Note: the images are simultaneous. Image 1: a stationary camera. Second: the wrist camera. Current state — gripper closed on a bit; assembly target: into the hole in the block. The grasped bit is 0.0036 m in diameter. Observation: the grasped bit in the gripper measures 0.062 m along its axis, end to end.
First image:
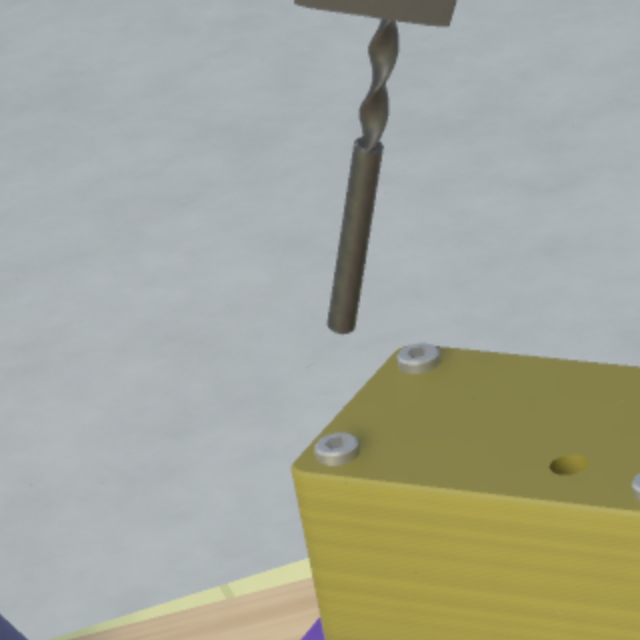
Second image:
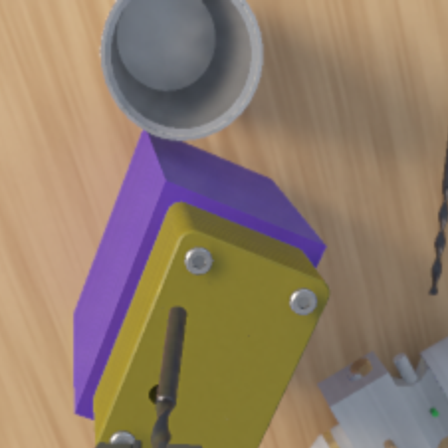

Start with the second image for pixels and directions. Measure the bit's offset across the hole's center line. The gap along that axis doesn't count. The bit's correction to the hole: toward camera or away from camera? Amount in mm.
Away from camera, 24.9 mm.
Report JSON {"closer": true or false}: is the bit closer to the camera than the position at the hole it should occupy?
{"closer": true}
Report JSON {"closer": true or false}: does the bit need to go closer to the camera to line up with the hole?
{"closer": false}
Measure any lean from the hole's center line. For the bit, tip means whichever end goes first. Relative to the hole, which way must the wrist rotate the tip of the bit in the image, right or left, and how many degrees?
Left, 13 degrees
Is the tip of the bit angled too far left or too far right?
Too far right
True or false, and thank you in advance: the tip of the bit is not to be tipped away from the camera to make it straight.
False
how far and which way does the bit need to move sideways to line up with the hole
7.5 mm left
